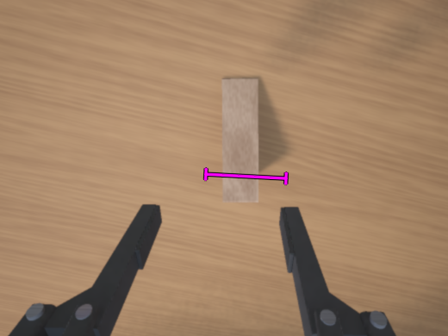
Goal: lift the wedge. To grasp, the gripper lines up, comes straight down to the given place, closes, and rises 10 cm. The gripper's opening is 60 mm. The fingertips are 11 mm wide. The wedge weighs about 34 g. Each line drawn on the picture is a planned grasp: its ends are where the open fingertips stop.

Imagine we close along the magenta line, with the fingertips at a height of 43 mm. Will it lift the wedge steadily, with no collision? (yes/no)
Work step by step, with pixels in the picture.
Open fingertips: [205, 174] and [286, 178]
Way in: clear.
Between the pads: nothing. They close 8 mm short of it.
Answer: no
